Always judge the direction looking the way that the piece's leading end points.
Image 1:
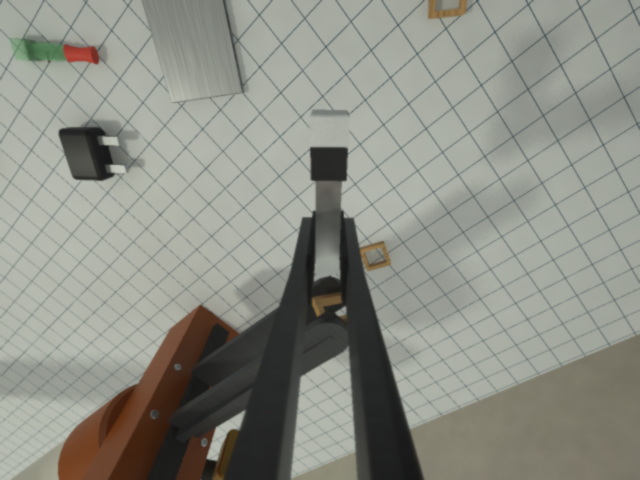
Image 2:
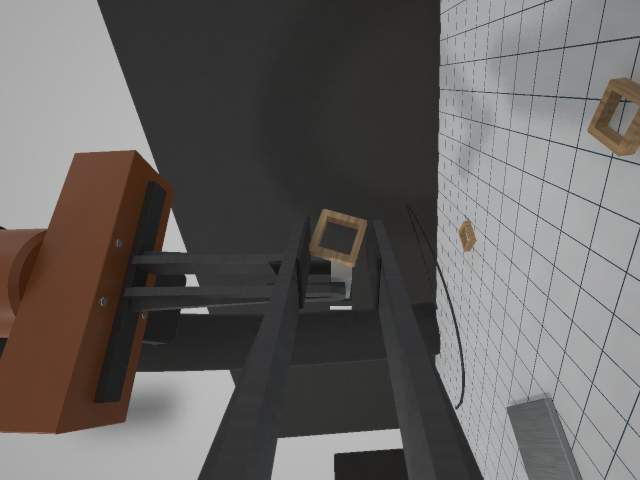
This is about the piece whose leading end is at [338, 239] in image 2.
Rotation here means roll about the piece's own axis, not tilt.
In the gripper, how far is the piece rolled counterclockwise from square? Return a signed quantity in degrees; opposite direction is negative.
-18
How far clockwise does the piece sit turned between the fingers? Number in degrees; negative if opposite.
18
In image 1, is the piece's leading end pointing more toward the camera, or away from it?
Toward
